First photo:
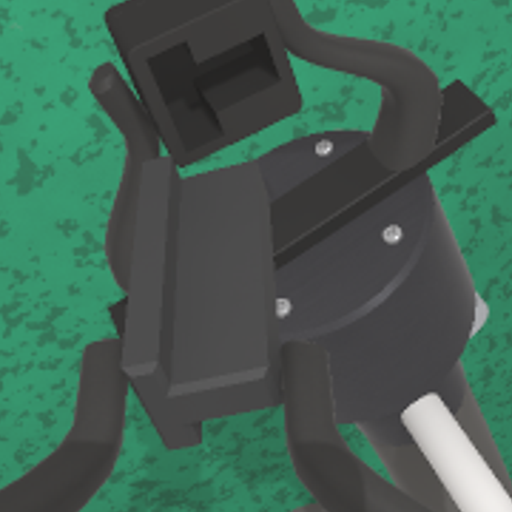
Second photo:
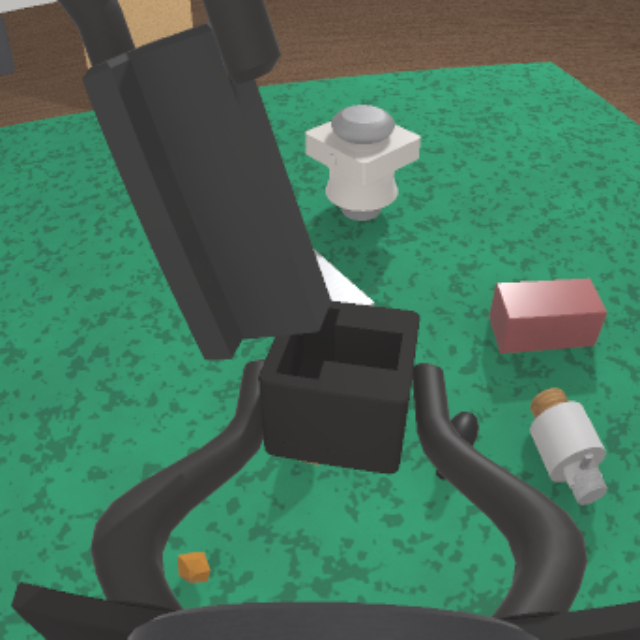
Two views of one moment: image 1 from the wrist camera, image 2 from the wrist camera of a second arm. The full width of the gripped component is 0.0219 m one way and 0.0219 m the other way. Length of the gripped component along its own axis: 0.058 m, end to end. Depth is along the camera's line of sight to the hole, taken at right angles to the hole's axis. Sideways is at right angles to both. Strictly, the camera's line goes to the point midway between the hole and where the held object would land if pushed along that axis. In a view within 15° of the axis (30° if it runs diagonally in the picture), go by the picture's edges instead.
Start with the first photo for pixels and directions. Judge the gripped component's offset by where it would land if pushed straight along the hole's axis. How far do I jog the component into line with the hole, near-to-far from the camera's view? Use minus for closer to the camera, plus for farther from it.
-11 mm
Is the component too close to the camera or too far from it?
Too far
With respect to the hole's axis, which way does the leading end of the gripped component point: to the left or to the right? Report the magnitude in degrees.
18 degrees right
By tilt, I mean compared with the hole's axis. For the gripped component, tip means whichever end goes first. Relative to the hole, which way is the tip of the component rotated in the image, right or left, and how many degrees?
Right, 18 degrees
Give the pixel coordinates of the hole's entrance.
(220, 82)
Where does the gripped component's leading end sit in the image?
(210, 187)
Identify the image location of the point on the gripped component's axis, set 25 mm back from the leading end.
(210, 268)
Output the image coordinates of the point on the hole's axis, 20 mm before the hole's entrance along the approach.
(252, 125)
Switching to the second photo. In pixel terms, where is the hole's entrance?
(344, 344)
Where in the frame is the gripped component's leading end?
(275, 325)
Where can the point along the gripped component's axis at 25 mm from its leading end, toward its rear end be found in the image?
(230, 212)
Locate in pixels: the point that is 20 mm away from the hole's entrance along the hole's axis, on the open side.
(347, 269)
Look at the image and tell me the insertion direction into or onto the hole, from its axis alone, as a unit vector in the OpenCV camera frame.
[-0.03, 0.87, 0.49]
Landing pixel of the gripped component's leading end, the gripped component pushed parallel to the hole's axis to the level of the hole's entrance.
(278, 376)
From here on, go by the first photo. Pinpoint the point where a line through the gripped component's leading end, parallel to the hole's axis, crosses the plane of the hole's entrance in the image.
(191, 155)
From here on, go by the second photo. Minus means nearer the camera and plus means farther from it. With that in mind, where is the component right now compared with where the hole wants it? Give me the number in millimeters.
-11 mm
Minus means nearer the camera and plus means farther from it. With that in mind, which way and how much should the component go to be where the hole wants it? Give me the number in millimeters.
+11 mm
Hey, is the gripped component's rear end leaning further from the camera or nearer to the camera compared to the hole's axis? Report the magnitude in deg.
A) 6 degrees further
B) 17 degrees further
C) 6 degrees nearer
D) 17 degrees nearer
A
